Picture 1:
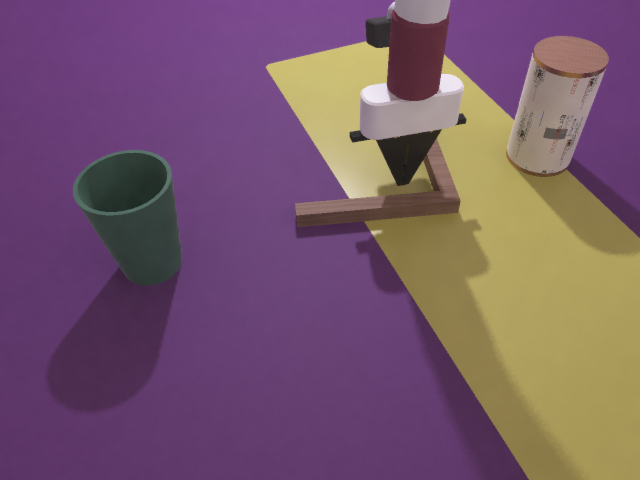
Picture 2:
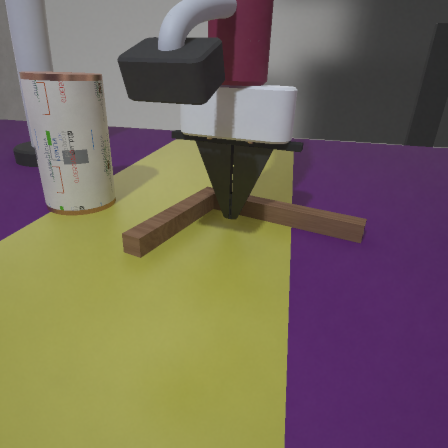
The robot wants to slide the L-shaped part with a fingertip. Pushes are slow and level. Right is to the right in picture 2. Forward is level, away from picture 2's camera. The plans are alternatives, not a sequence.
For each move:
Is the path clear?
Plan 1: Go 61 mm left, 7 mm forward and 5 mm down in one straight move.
No.
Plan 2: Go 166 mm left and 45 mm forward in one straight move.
No.
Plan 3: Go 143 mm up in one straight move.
Yes.
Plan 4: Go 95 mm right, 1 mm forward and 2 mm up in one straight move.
No.
